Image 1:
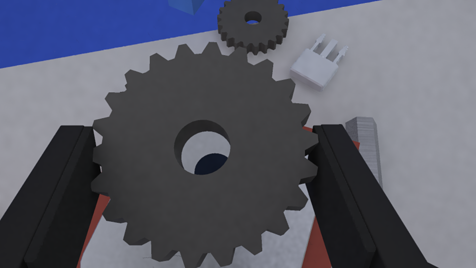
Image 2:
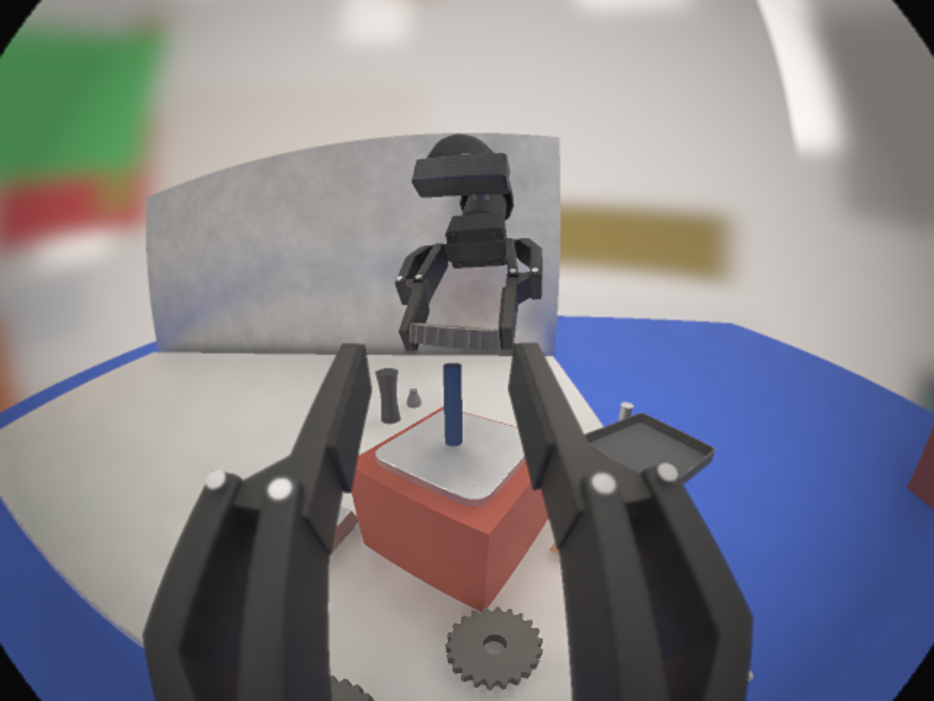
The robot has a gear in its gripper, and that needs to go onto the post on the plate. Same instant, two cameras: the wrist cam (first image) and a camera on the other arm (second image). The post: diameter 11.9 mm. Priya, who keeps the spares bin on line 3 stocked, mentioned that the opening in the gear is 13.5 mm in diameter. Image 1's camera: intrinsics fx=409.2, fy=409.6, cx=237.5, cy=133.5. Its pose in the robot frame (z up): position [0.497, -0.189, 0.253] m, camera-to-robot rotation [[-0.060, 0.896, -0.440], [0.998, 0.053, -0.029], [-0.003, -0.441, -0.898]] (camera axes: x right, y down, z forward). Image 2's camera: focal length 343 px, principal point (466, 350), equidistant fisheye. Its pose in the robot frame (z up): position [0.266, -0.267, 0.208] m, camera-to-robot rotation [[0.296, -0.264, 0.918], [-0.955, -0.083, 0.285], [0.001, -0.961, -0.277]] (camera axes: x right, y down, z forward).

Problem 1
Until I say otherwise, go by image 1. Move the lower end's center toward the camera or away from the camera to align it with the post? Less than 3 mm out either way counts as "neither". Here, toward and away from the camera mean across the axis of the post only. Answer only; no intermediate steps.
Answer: neither

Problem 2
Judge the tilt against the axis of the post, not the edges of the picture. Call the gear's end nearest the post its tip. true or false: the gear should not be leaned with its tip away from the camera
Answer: true

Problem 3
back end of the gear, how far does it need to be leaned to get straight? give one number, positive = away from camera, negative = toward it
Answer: +10°

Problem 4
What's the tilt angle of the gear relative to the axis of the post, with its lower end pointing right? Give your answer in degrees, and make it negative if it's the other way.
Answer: 4

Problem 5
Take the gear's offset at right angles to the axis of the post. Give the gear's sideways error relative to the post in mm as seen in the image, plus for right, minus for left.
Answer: -1.4 mm

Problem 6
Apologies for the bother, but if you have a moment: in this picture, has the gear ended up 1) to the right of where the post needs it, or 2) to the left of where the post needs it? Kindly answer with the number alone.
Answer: 2
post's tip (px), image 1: (214, 171)
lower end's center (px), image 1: (206, 156)
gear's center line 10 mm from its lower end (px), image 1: (202, 147)
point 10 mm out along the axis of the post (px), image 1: (212, 158)
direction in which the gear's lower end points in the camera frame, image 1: [0.04, 0.26, 0.96]
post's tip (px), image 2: (452, 365)
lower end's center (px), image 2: (454, 344)
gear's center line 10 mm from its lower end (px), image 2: (455, 327)
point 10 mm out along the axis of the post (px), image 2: (452, 349)
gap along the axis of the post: 13.6 mm
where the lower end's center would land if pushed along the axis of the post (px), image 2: (454, 365)
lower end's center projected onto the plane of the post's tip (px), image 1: (210, 174)
